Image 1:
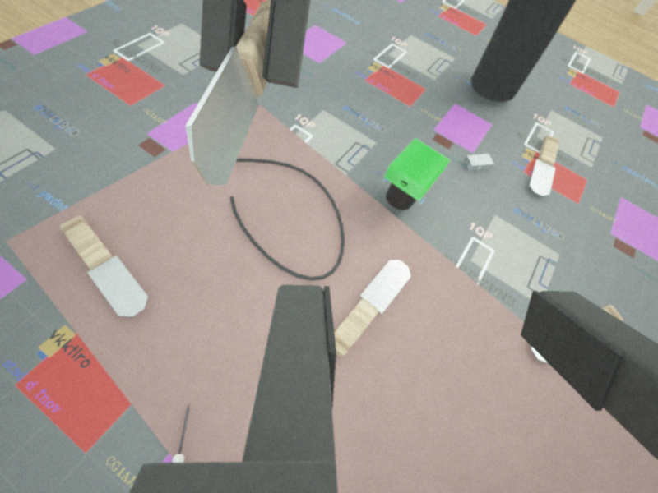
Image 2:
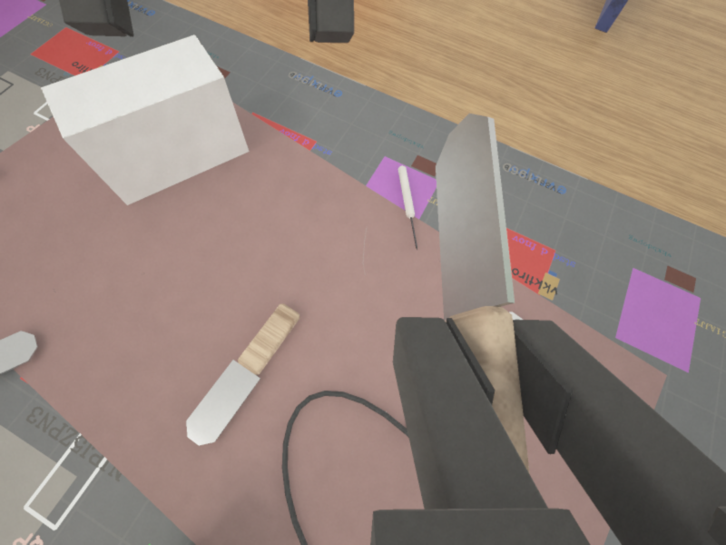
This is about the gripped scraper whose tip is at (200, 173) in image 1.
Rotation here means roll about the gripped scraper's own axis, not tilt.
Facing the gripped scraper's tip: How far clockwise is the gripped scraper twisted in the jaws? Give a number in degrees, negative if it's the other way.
-19
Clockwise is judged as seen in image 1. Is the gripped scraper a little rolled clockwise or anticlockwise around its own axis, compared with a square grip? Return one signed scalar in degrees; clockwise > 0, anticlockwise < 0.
-19
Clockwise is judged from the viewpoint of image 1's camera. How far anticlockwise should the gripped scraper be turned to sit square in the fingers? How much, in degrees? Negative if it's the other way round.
-19
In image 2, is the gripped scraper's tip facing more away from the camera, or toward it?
away
